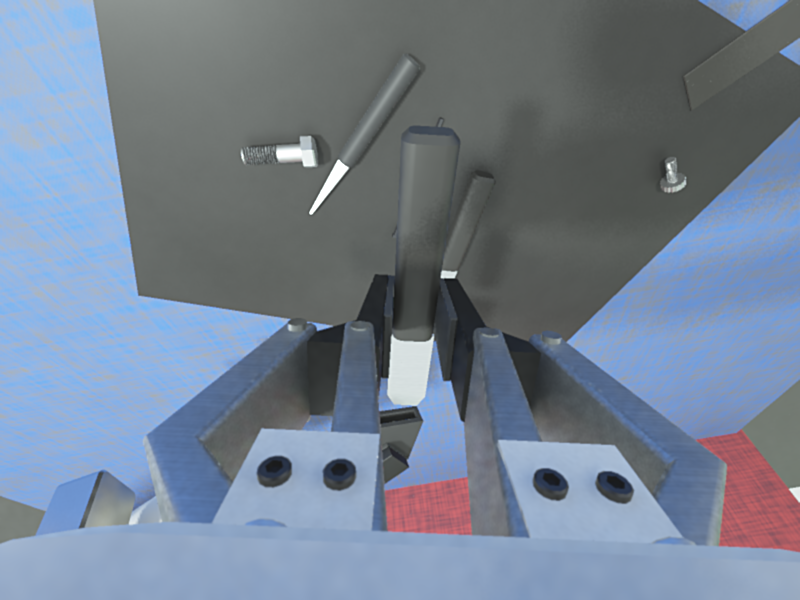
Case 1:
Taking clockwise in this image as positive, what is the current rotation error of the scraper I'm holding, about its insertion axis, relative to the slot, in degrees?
+20°
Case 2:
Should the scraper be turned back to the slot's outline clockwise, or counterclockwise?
counterclockwise
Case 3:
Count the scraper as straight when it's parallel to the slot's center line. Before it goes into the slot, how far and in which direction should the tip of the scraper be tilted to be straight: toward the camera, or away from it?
8° toward the camera
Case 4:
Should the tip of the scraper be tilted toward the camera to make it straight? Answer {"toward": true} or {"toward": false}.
{"toward": true}
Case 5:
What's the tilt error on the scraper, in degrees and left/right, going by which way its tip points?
8° right
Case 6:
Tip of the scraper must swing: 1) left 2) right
1
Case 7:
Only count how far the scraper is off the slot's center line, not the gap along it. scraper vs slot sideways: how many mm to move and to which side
2.2 mm, left
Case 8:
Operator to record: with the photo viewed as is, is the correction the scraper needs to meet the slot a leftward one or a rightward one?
Leftward
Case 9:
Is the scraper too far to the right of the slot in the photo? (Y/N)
Y
